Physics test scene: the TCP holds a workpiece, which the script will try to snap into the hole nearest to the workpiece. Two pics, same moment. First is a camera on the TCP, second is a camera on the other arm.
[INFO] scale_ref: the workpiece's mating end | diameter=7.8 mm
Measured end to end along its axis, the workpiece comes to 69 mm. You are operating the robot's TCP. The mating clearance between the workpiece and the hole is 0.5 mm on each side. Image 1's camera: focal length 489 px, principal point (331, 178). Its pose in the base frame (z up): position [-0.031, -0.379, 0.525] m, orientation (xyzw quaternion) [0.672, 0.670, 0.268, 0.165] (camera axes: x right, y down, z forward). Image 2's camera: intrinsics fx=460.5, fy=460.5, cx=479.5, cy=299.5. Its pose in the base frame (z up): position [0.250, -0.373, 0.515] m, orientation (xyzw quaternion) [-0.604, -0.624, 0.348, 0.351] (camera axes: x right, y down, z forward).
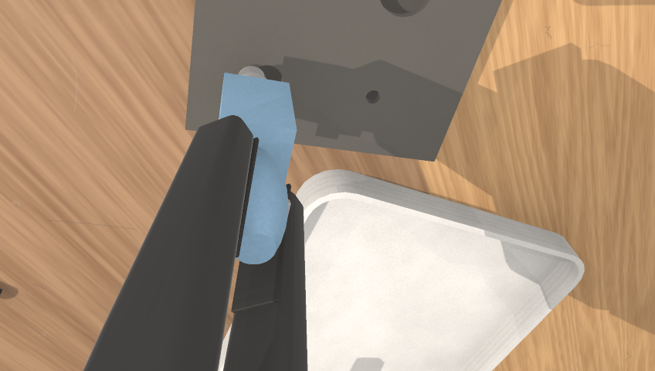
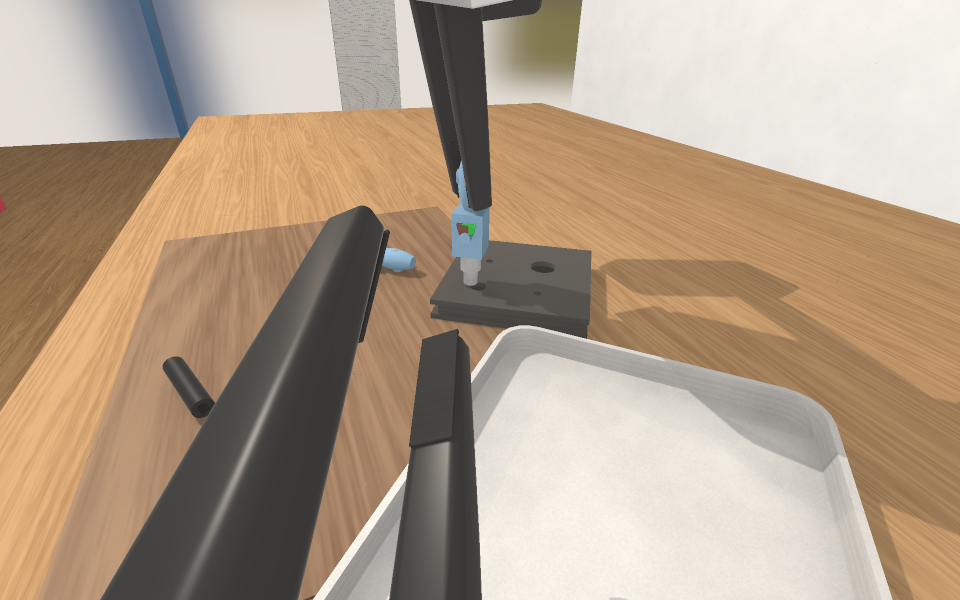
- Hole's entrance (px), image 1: (266, 80)
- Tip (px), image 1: (251, 78)
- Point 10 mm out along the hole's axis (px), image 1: (268, 95)
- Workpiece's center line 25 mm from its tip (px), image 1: (252, 121)
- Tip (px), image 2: (470, 282)
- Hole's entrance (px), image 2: (478, 286)
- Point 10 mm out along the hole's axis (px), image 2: (478, 269)
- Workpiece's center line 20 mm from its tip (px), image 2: (470, 249)
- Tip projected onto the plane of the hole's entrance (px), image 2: (470, 284)
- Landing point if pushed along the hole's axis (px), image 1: (251, 76)
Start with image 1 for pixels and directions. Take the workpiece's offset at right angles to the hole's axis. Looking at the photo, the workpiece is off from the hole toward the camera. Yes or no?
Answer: Yes
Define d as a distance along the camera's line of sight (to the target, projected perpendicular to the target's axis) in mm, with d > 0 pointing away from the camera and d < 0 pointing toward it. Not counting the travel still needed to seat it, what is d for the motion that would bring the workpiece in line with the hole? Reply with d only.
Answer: 1.3
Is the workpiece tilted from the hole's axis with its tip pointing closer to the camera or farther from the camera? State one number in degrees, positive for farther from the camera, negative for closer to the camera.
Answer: 0
